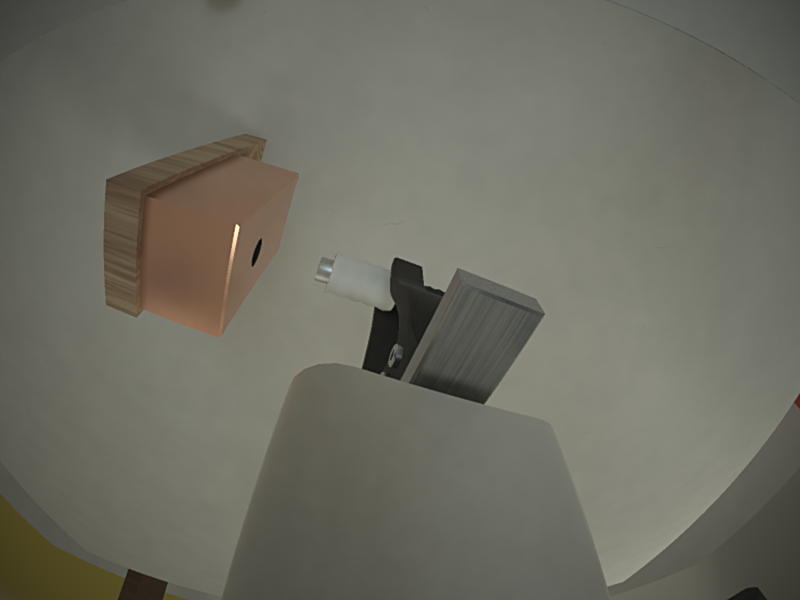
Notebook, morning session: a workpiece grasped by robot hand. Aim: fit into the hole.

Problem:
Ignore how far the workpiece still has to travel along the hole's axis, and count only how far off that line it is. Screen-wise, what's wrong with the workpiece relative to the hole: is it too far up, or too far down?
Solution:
It's too far up on the screen.
